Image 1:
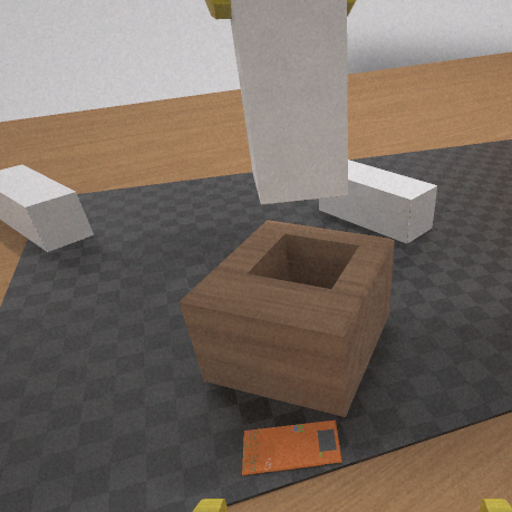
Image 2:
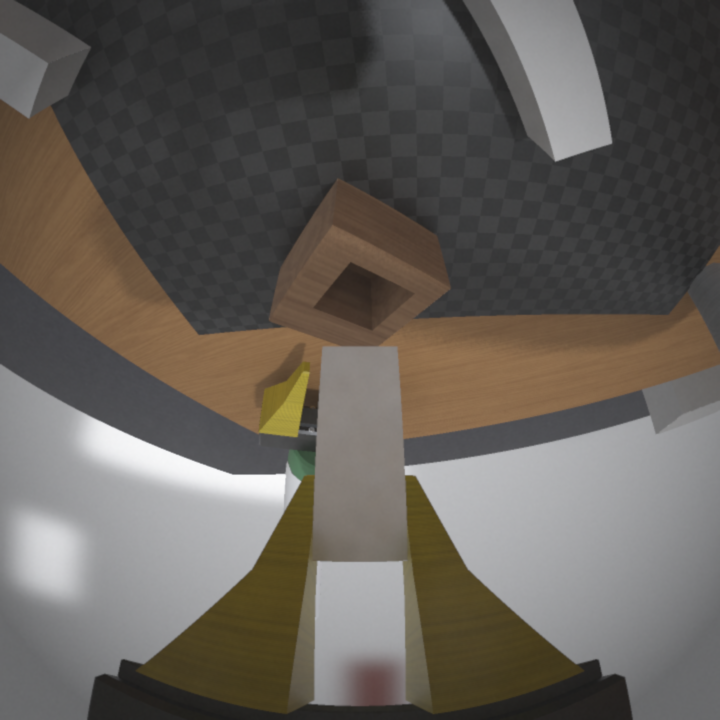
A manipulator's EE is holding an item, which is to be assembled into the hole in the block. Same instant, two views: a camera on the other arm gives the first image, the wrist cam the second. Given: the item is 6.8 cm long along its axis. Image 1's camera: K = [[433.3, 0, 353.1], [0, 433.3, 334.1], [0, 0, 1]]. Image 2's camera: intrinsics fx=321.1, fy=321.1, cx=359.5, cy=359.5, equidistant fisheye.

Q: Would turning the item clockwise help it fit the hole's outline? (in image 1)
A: Yes.

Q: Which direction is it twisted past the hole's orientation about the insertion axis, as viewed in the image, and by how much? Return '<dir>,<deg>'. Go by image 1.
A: counterclockwise,33

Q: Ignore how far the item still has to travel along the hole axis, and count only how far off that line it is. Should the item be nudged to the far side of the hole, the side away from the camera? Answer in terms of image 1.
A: Yes

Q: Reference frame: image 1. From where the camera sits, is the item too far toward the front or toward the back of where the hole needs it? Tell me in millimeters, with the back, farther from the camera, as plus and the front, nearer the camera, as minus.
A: -3.9 mm

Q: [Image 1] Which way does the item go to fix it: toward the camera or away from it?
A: Away from the camera, 3.9 mm.

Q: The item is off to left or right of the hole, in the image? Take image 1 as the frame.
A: Left

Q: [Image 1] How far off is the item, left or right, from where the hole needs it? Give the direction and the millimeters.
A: 0.6 mm left

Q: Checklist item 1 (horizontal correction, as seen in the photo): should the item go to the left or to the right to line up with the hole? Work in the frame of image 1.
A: Right
